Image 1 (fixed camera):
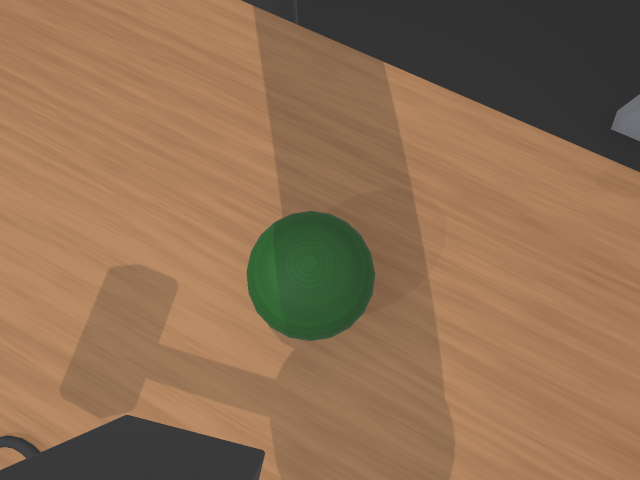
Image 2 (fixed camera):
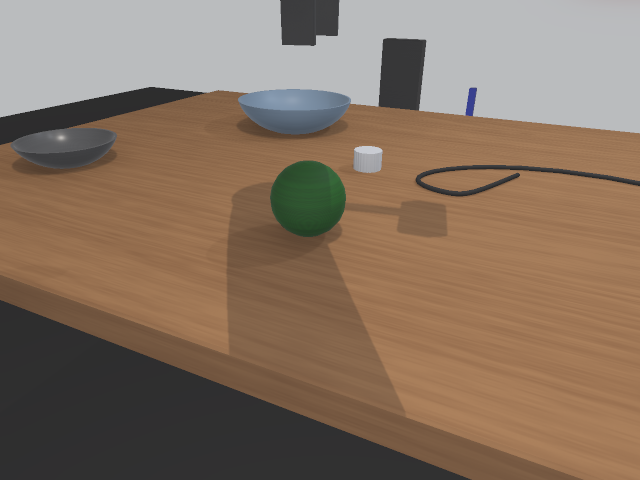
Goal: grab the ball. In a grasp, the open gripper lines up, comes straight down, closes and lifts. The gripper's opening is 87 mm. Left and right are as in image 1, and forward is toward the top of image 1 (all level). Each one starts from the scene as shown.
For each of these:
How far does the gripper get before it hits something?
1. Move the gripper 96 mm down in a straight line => All the way
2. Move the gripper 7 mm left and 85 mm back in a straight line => All the way
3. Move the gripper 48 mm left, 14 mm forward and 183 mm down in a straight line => About 164 mm
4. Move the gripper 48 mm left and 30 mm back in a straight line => All the way
